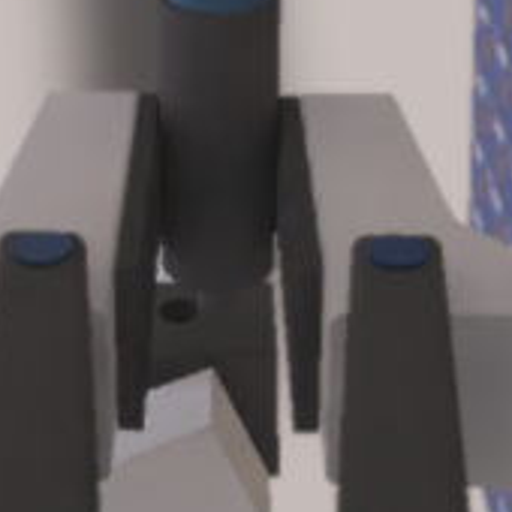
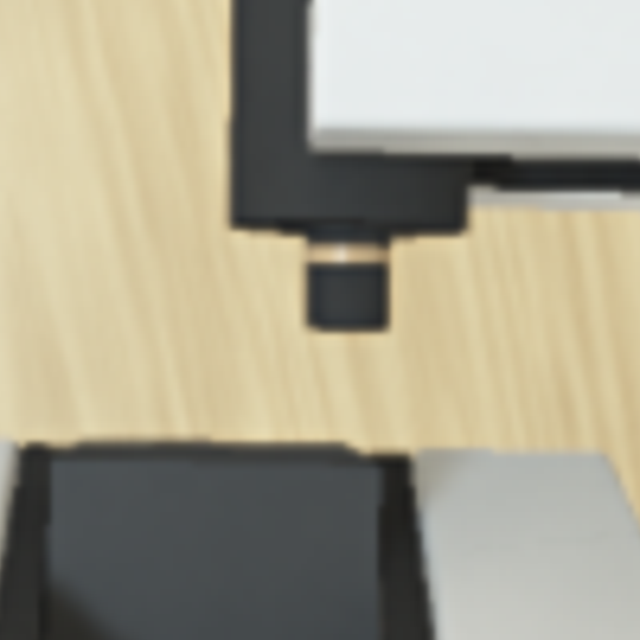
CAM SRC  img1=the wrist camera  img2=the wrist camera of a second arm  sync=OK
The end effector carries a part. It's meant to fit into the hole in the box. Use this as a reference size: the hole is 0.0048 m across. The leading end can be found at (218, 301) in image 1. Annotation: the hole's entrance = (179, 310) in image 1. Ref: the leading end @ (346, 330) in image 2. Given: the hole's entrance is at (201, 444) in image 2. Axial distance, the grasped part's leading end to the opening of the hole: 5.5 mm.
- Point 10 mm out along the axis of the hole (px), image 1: (176, 231)
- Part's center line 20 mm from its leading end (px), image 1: (218, 128)
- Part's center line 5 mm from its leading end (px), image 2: (348, 227)
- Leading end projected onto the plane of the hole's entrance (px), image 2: (344, 445)
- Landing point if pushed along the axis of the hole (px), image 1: (219, 347)
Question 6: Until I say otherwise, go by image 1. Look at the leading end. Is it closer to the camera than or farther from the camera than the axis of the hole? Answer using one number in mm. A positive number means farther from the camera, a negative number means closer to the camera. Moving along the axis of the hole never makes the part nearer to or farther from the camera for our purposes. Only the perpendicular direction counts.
-7.0
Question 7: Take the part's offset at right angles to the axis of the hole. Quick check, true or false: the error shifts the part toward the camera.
True
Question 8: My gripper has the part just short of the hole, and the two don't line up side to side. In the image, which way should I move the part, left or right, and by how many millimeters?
Left, 4.3 mm
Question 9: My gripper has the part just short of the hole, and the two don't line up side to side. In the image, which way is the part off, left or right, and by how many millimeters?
Right, 4.3 mm
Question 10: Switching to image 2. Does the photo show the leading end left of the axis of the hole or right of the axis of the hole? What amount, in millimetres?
6.7 mm right
